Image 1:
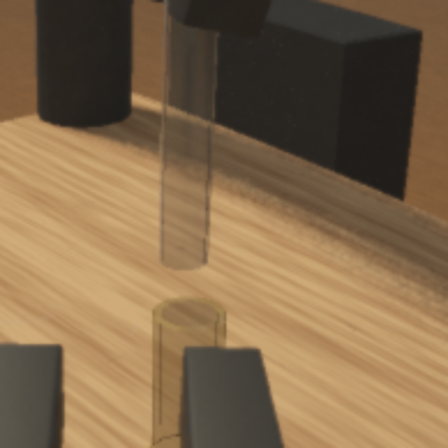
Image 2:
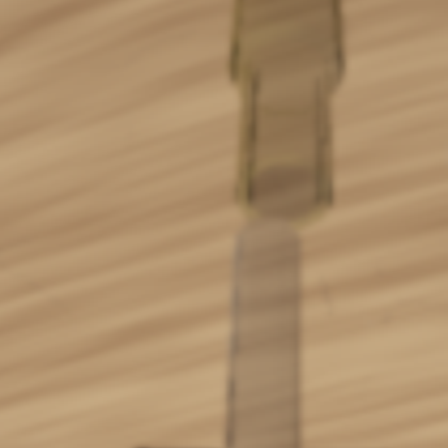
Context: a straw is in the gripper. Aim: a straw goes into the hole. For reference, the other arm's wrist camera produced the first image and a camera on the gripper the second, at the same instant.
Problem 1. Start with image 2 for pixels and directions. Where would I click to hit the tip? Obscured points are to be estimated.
(267, 242)
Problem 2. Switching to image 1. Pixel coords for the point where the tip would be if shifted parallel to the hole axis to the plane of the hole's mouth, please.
(182, 308)
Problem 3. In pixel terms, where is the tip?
(183, 259)
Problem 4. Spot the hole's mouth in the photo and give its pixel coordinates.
(189, 313)
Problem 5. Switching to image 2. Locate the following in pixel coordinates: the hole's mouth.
(284, 194)
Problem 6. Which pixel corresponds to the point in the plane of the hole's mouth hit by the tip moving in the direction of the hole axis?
(268, 197)
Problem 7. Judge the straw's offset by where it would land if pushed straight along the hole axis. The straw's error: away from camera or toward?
Away from the camera.
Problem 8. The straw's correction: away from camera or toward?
Toward the camera.
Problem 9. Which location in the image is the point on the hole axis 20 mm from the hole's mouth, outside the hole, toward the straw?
(283, 286)
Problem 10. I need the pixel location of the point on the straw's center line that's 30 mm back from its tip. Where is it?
(263, 399)
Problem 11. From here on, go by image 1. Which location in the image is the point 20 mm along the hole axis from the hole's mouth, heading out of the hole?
(192, 214)
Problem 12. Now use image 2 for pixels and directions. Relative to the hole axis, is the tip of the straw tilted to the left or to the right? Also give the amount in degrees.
0 deg
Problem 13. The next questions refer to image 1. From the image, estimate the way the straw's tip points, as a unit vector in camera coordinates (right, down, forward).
[-0.04, 0.80, 0.60]
